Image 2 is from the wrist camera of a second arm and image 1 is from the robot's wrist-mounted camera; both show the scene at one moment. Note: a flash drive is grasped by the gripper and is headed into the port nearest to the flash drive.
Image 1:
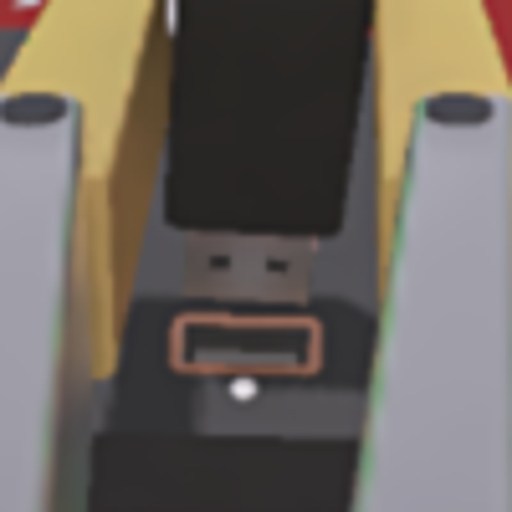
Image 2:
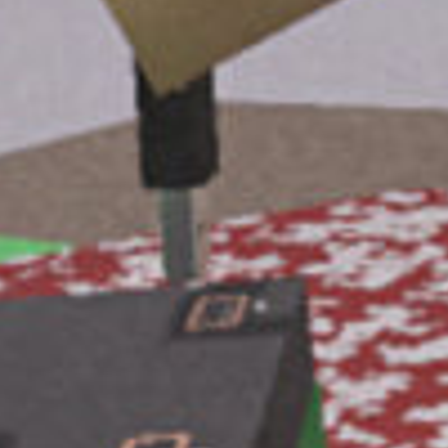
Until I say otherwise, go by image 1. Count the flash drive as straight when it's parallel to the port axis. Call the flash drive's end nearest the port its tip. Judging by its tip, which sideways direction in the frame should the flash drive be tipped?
Right

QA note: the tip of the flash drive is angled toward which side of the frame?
Left

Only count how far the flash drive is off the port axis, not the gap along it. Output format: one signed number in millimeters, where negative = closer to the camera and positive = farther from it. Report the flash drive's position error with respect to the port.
3.3

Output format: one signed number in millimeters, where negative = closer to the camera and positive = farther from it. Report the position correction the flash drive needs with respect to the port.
-3.3

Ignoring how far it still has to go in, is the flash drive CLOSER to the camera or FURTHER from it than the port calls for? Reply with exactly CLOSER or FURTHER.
FURTHER

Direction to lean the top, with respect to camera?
Away from the camera.
